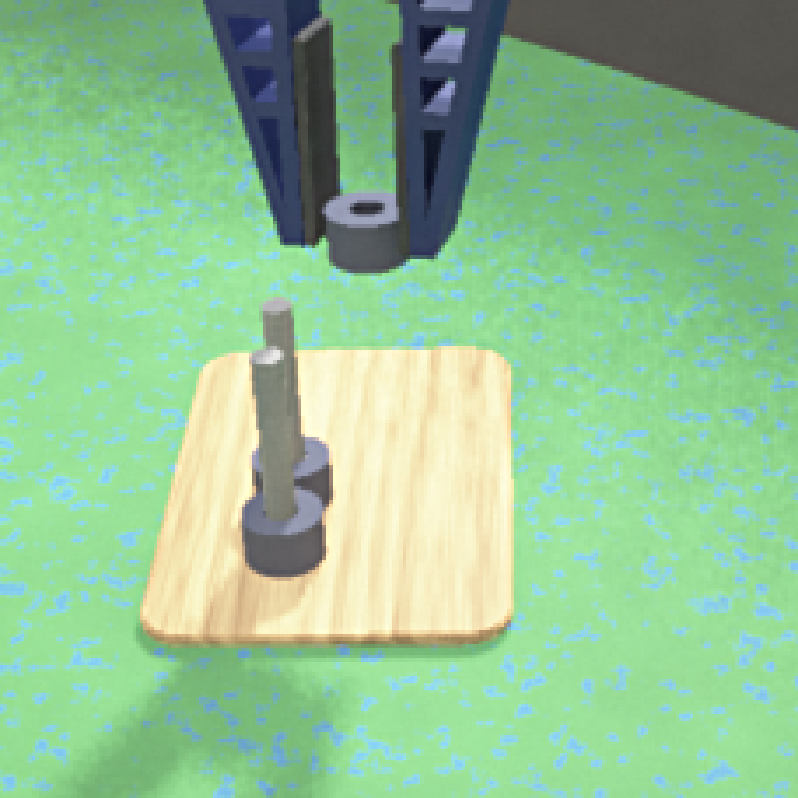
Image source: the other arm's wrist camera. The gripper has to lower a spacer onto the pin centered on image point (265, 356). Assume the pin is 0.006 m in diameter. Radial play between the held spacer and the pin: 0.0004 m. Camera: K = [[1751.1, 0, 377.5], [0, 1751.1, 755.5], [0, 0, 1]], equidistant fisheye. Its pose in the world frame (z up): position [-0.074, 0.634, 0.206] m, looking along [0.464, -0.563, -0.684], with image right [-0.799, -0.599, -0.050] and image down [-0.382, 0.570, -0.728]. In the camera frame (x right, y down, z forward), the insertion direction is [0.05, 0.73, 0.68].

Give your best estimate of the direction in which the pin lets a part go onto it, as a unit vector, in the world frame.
[0.00, 0.00, -1.00]

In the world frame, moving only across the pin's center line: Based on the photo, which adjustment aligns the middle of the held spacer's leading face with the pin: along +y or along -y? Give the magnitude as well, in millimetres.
35 mm +y
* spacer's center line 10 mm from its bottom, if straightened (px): (367, 210)

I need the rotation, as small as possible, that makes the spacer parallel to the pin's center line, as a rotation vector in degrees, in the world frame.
[0, 0, 0]
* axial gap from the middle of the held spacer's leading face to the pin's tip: 4 mm
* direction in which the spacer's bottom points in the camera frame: [0.05, 0.73, 0.68]
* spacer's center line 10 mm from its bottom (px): (366, 210)
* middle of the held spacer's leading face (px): (369, 256)

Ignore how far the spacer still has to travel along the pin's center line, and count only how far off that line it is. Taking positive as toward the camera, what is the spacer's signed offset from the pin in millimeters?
-28 mm

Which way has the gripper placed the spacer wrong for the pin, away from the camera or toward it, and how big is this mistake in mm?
Away from the camera, 28 mm.
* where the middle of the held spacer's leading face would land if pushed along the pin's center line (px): (371, 276)
